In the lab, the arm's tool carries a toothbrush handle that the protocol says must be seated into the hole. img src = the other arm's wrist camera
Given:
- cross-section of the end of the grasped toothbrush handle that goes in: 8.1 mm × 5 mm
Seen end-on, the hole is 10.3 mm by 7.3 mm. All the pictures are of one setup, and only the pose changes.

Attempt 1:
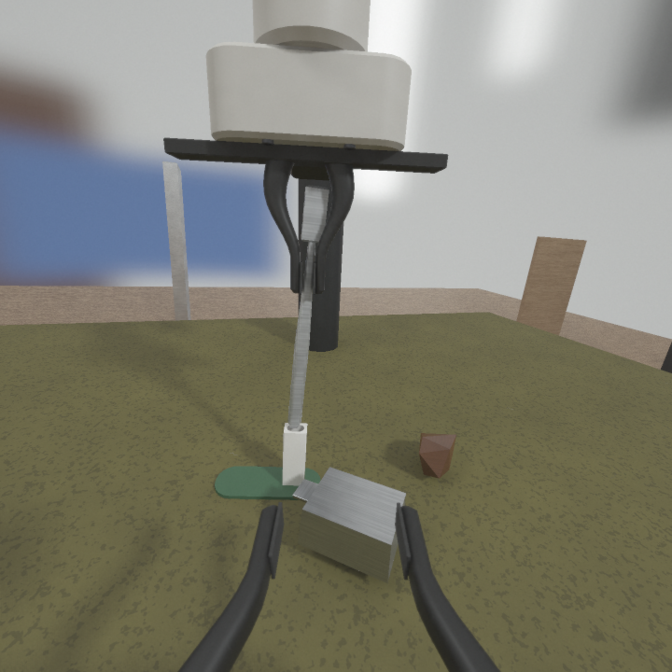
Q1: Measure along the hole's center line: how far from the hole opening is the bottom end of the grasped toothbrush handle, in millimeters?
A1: 0.7 mm

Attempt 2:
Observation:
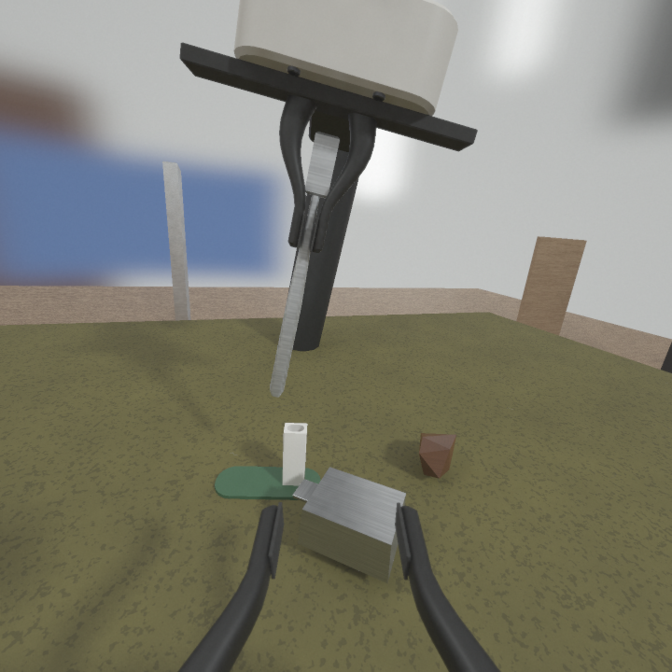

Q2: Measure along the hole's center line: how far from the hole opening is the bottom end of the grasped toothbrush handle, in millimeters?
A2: 23.5 mm

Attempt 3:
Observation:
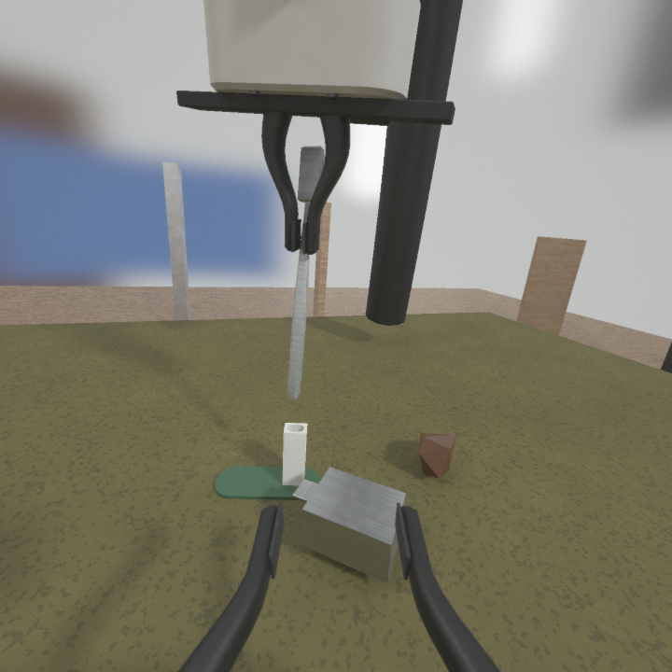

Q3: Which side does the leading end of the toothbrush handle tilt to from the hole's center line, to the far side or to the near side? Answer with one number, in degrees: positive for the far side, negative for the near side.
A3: -5

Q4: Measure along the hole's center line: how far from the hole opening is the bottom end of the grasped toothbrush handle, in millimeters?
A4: 20.4 mm

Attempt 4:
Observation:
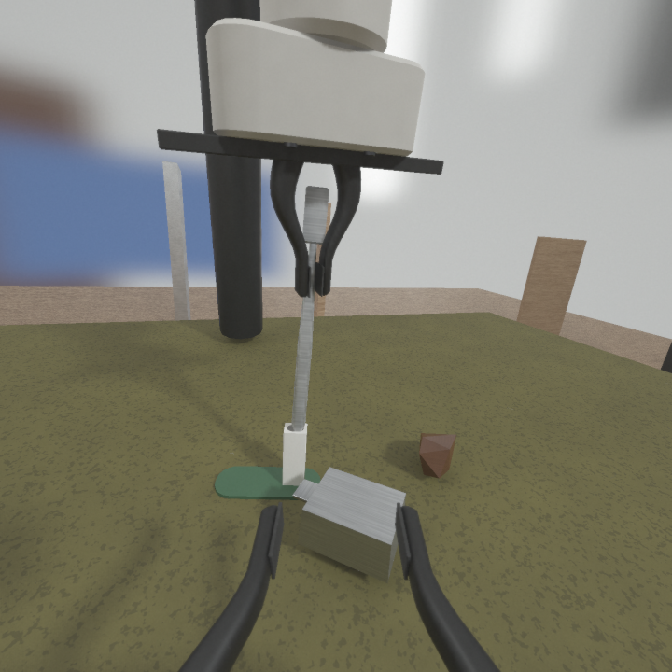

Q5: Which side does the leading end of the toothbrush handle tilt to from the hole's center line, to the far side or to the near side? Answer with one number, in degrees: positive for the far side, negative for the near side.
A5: 0

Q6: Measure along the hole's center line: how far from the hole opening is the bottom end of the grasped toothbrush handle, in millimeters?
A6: 0.2 mm

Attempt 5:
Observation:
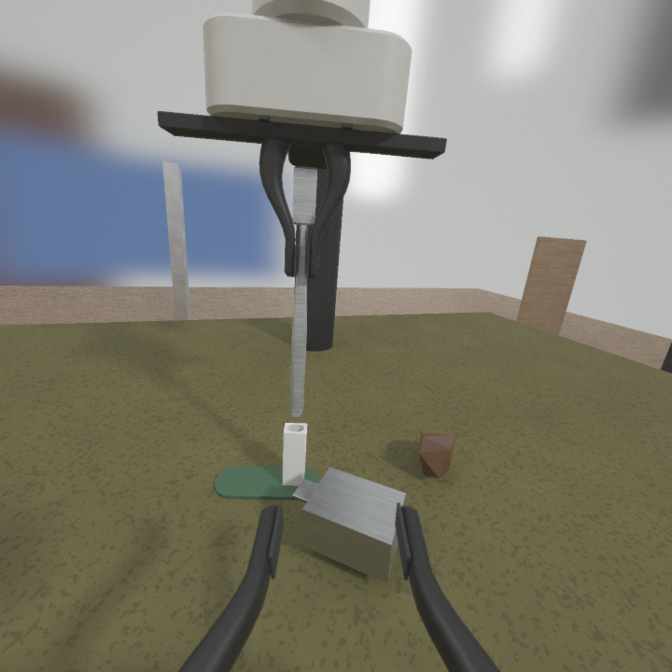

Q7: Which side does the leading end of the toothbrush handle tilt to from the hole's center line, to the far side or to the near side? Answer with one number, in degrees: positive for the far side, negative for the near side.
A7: 0

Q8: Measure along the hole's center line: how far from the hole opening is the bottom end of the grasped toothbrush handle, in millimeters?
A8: 8.5 mm

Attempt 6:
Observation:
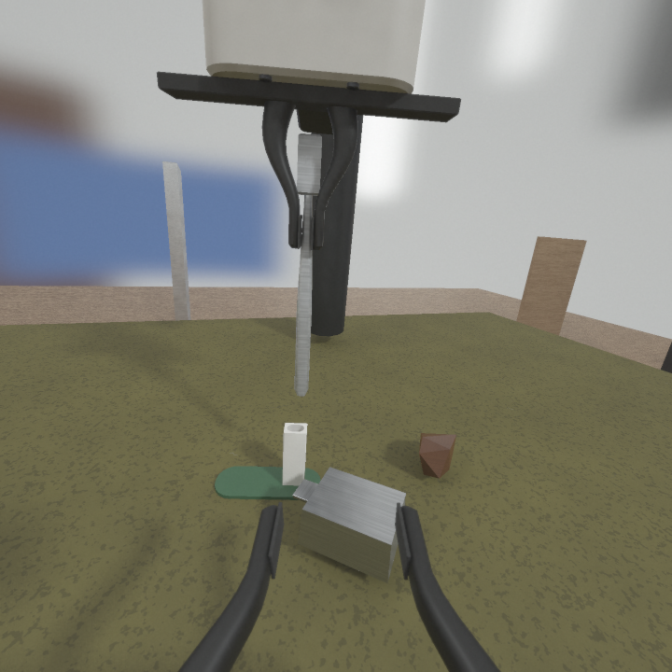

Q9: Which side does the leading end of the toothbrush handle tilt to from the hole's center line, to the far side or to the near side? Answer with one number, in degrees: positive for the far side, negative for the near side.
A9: -1

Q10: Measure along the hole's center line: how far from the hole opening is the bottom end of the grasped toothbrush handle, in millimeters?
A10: 22.5 mm

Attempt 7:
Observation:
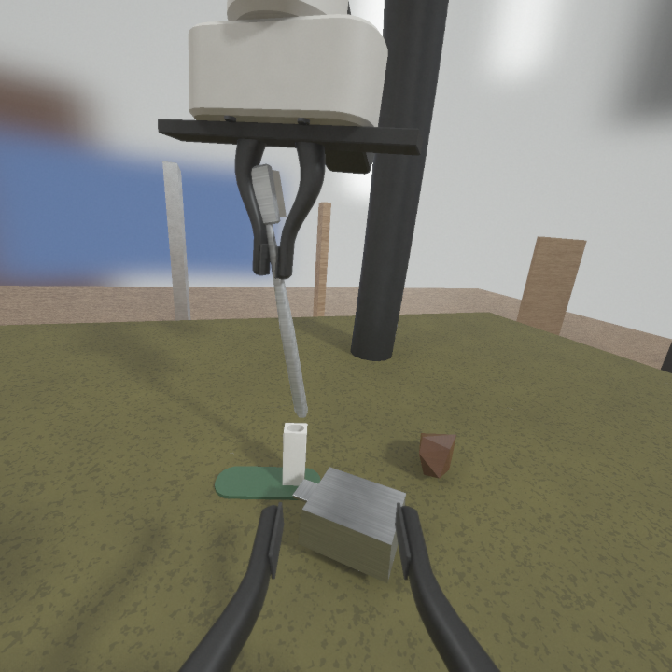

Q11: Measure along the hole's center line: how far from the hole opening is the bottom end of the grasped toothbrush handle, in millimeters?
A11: 9.5 mm

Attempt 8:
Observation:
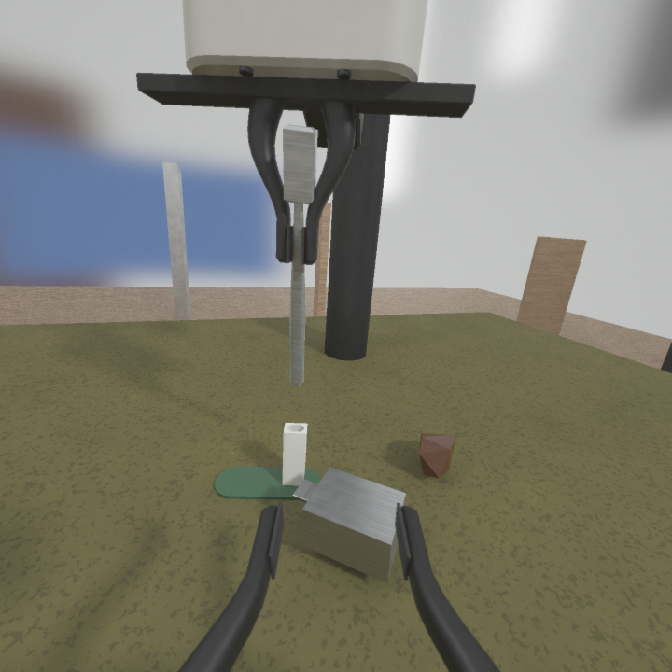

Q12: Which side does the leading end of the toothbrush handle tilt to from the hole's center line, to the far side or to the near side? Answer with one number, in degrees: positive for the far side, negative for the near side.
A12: 22

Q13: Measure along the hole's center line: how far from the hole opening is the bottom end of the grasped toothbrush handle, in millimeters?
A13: 24.6 mm
